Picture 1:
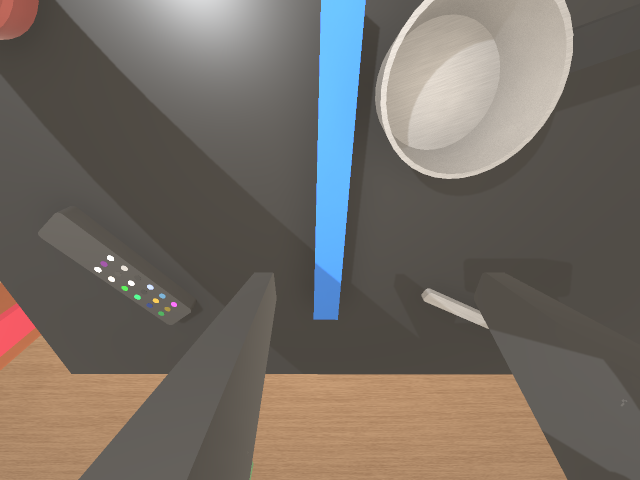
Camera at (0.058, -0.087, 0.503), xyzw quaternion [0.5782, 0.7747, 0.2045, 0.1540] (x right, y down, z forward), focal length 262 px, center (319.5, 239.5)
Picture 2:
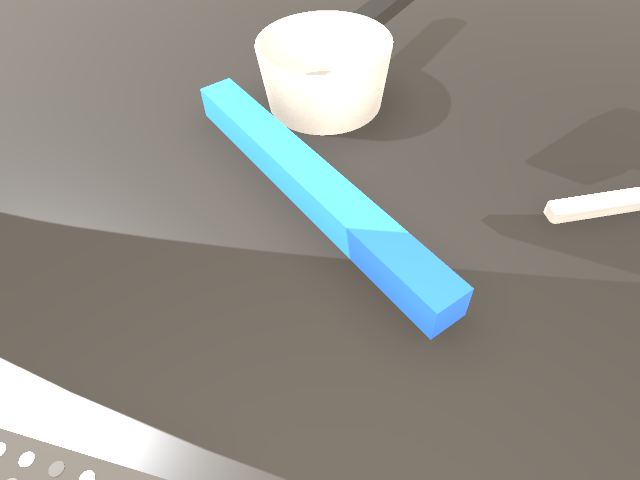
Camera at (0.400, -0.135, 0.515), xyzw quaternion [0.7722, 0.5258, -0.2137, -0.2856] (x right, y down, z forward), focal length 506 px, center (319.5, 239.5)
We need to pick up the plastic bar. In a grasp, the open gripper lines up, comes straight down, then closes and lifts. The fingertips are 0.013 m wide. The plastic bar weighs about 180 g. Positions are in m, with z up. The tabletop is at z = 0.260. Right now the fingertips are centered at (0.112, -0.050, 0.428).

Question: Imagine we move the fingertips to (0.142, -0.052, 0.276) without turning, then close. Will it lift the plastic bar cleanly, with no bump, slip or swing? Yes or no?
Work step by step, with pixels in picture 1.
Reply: Open fingertips: (291, 202) and (371, 202)
Their height above the table: 0.016 m
Way in: clear.
The fingers overlap it by 0.010 m from their tips.
Width at the pads: 0.028 m
Once gripped, the pads press on it head-on.
Weight: about 180 g
Center of mass: (331, 201), 0.001 m horizontally from the middle of where it's gripped
The pads can hold that.
Answer: Yes
